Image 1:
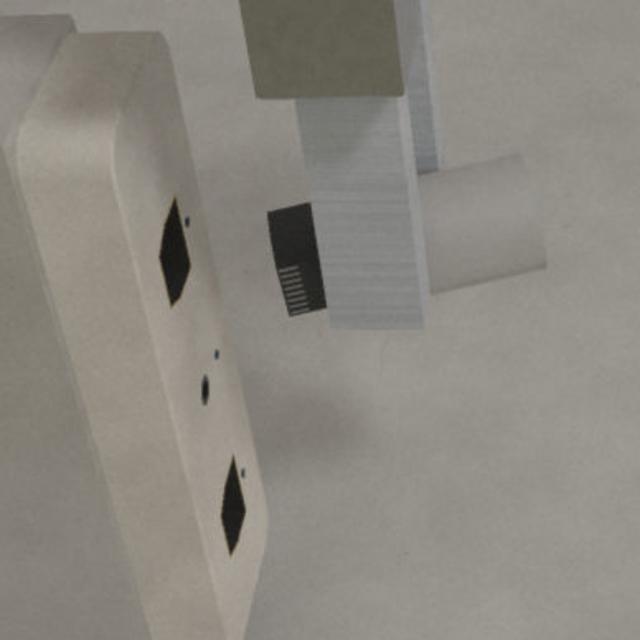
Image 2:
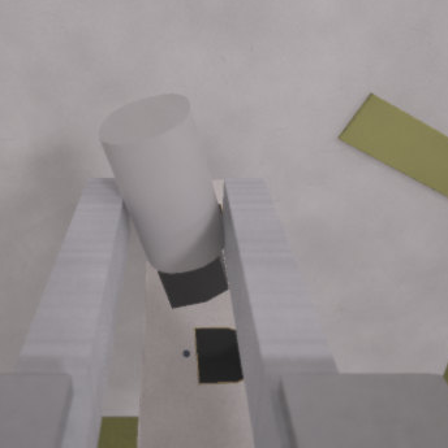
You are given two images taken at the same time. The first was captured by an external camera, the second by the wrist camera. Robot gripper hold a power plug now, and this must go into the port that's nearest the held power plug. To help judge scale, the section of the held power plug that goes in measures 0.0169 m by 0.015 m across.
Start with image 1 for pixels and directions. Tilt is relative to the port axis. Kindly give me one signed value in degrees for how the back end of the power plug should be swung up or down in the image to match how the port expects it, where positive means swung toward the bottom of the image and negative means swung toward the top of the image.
+13°

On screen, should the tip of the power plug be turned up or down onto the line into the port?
up

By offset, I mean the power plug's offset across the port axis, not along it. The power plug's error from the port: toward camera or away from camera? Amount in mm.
Away from camera, 10.7 mm.

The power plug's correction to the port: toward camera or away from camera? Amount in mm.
Toward camera, 10.7 mm.

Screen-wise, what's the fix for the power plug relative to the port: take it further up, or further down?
Take it further up on the screen.

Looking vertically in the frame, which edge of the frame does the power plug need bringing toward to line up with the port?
The top edge

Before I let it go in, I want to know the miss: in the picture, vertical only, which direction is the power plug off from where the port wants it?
Down

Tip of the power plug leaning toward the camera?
Yes
